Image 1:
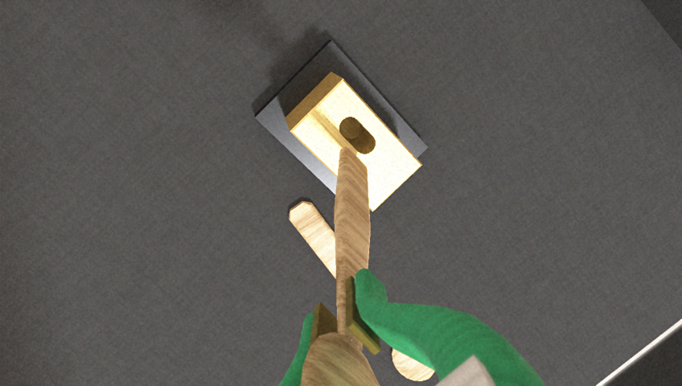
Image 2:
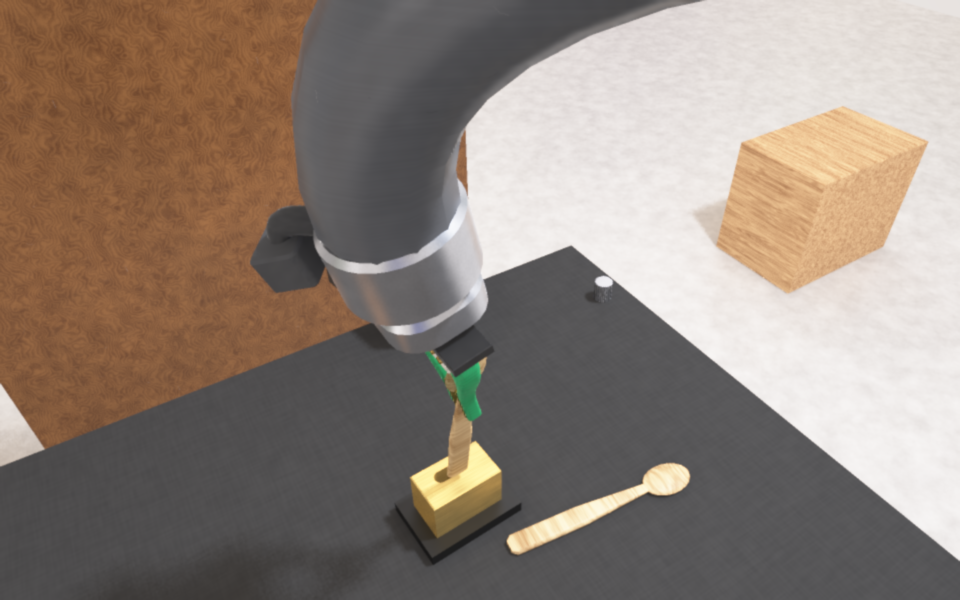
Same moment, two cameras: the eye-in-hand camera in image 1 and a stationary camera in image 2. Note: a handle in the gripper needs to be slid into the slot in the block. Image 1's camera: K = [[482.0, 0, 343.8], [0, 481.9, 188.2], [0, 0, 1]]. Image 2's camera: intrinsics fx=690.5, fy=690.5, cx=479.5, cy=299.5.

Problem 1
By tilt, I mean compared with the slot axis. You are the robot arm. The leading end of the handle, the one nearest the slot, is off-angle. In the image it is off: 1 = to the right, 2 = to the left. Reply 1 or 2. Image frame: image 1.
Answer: 1

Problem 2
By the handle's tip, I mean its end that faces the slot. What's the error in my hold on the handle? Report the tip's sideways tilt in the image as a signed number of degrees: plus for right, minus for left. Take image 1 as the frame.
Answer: 12°

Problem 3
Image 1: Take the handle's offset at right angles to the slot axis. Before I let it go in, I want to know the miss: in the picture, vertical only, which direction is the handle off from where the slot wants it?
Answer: Down

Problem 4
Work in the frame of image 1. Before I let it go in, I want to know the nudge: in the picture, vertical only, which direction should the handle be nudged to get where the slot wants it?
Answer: Up

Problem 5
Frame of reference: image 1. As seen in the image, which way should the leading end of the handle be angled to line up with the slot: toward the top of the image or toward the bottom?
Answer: bottom

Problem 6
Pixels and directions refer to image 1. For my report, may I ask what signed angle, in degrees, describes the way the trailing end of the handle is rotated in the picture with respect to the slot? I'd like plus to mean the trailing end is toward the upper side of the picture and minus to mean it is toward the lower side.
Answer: -7°

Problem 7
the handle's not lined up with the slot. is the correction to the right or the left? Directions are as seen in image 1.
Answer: to the right

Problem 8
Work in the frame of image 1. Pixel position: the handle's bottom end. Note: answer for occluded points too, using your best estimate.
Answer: [353, 157]

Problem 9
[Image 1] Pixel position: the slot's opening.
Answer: [357, 135]

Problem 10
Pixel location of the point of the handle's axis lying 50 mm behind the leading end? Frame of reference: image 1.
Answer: [352, 206]

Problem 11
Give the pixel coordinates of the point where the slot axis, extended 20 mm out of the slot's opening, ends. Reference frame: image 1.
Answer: [366, 145]

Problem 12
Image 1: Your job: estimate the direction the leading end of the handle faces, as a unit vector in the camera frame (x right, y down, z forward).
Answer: [0.02, -0.42, 0.91]

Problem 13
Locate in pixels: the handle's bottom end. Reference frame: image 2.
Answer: [457, 472]

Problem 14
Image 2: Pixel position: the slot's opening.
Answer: [446, 473]

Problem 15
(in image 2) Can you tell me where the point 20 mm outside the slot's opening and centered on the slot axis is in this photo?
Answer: [445, 456]

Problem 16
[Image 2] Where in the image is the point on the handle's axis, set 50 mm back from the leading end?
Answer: [460, 442]

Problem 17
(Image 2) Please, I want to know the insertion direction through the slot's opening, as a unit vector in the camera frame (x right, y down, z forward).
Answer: [0.02, 0.77, 0.64]

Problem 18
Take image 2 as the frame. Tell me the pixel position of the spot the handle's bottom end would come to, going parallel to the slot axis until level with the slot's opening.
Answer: [457, 478]

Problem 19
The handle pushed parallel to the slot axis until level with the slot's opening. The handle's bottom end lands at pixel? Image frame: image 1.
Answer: [350, 154]
